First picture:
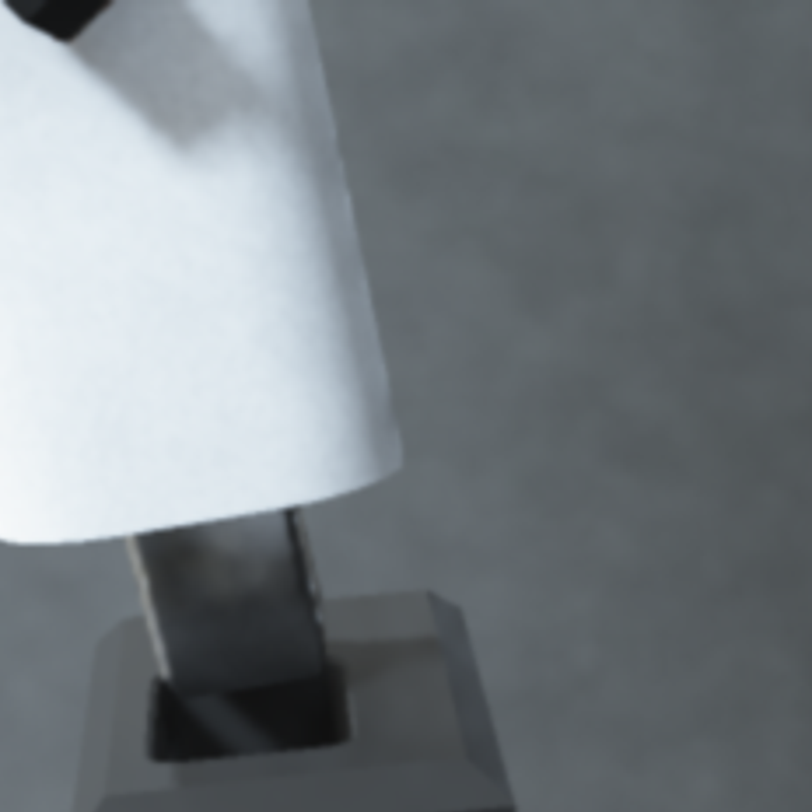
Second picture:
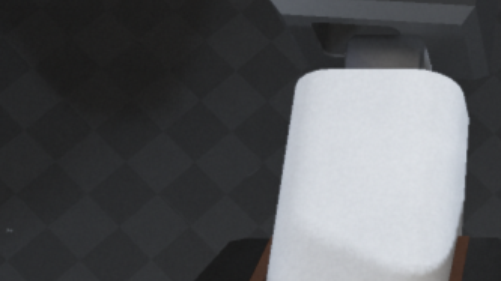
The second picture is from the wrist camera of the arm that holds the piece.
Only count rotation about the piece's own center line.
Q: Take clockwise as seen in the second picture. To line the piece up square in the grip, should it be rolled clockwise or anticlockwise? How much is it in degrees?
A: 0°
